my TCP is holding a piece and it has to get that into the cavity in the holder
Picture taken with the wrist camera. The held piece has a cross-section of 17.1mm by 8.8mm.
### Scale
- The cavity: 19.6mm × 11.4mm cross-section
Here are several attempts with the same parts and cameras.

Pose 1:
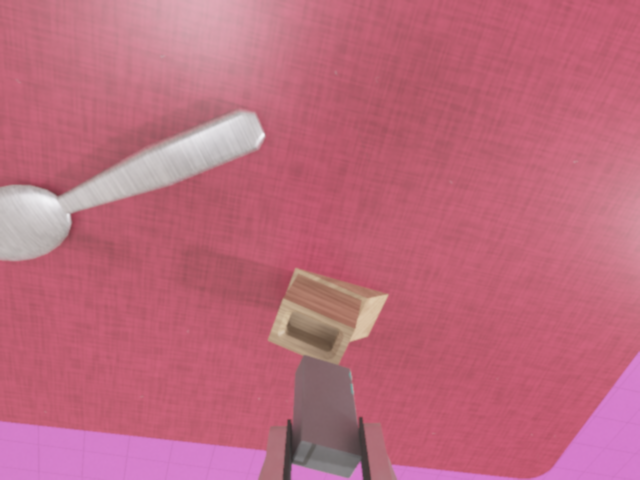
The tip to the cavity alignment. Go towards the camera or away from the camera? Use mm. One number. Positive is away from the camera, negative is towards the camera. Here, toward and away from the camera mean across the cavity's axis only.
-0.8
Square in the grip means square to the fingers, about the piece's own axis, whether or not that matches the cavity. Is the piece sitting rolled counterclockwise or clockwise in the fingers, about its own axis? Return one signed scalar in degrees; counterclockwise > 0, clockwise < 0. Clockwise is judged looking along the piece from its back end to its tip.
-23
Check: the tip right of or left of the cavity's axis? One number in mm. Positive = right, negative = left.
8.4
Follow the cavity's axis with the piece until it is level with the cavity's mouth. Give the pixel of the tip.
[330, 344]
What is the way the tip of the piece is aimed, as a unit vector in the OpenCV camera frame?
[-0.03, -0.40, 0.91]

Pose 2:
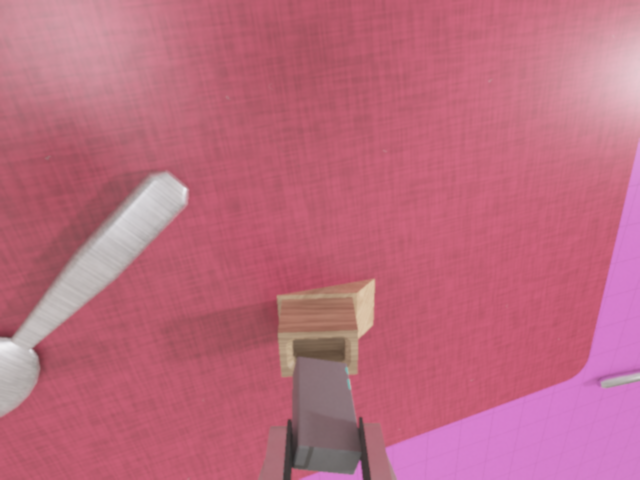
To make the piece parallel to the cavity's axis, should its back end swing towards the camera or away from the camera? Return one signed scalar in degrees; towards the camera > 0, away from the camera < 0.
0
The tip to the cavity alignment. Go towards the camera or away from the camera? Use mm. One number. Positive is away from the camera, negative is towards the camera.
2.6
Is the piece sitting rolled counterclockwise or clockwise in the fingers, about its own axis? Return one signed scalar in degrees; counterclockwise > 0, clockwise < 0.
-15
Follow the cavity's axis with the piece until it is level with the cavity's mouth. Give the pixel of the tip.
[318, 348]
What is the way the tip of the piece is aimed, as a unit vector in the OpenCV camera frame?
[-0.07, -0.42, 0.90]

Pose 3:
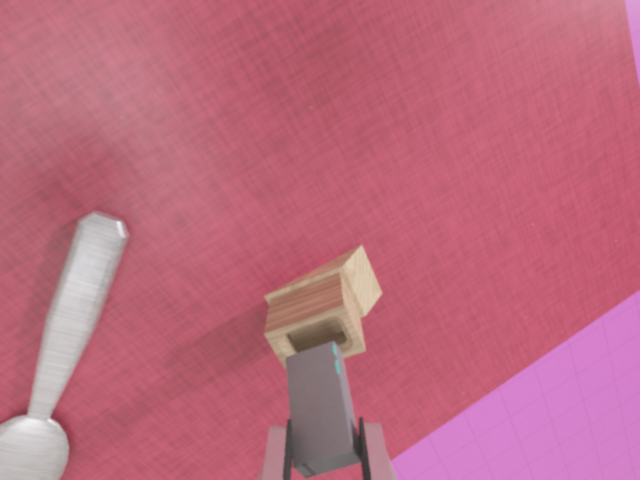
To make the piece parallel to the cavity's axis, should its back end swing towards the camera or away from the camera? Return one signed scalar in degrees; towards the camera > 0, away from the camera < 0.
14
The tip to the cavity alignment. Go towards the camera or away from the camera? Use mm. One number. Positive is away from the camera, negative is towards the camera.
-2.2
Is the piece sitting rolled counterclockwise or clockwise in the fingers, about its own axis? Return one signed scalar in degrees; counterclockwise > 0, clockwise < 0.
20
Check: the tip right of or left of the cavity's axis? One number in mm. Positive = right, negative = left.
-0.4
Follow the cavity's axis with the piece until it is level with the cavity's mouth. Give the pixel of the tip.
[314, 347]
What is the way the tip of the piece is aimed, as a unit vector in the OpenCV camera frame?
[-0.12, -0.63, 0.76]

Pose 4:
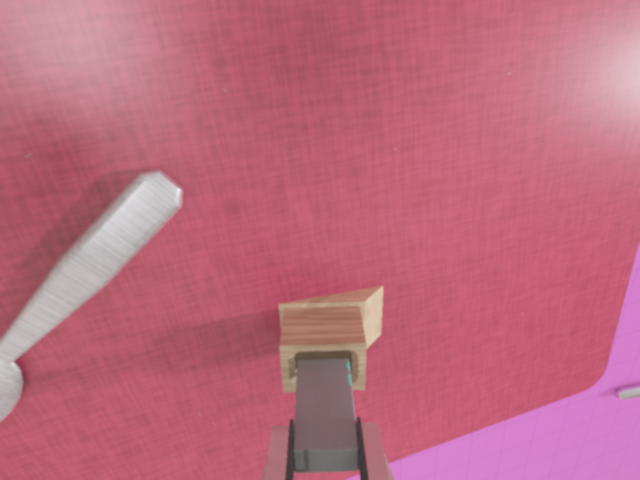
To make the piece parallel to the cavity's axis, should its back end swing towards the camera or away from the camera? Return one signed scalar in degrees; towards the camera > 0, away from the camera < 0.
0
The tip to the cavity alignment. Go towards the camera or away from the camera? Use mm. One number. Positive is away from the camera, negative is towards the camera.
0.0
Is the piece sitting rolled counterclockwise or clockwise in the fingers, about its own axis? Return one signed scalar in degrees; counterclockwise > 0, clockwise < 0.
0
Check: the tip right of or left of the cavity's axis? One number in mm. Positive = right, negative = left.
0.0
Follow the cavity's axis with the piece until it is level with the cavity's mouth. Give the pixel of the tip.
[323, 368]
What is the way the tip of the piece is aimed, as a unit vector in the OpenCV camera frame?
[-0.02, -0.43, 0.90]

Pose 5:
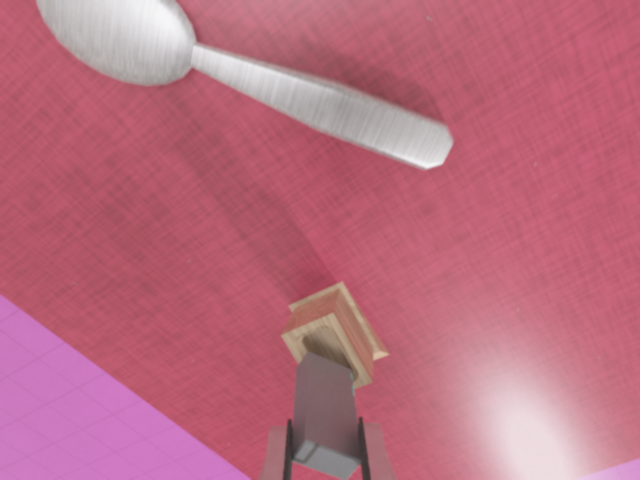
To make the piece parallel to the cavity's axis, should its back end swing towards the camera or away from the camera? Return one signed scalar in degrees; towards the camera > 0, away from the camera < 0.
7
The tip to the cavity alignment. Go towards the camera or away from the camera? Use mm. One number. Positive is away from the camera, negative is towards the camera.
-2.7
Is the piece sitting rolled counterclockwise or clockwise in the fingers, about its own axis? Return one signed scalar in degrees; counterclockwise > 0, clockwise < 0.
-30
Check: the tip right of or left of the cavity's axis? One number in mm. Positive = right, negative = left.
-0.1
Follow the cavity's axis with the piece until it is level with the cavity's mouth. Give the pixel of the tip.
[324, 365]
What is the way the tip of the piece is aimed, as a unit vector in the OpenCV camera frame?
[-0.02, -0.43, 0.90]

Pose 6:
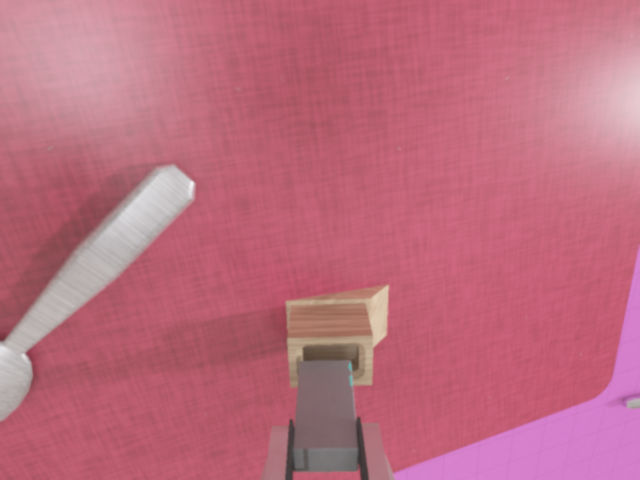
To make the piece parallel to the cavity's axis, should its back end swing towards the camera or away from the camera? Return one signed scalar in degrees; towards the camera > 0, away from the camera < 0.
2
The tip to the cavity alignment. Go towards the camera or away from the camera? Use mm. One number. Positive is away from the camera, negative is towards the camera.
-1.9
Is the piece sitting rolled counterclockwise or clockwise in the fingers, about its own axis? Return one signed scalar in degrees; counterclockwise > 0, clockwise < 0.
0
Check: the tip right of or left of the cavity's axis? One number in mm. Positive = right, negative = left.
-1.9
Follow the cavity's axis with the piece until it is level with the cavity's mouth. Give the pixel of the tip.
[325, 367]
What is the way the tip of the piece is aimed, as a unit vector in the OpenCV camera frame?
[0.00, -0.41, 0.91]

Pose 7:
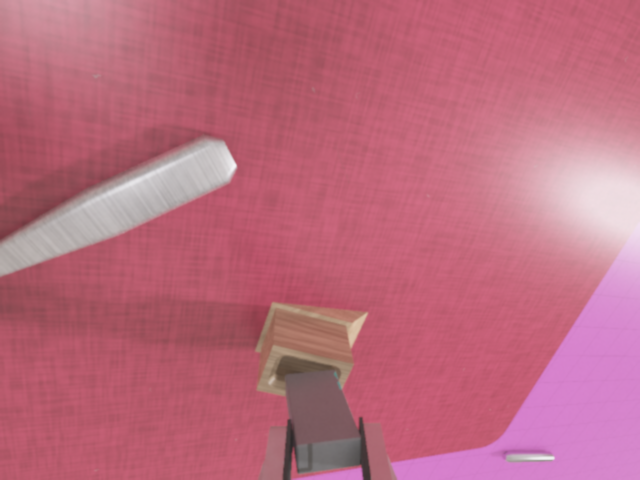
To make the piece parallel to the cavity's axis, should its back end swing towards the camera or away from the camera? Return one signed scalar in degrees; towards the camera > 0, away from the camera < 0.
-12
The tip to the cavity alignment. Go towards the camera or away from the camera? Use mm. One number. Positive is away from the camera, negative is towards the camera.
-1.1
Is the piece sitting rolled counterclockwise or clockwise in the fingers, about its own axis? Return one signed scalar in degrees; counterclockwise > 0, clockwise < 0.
-1
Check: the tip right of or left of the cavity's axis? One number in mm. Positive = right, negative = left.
1.8
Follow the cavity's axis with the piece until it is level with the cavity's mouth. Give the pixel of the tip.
[310, 379]
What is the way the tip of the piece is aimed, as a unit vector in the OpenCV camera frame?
[-0.17, -0.23, 0.96]
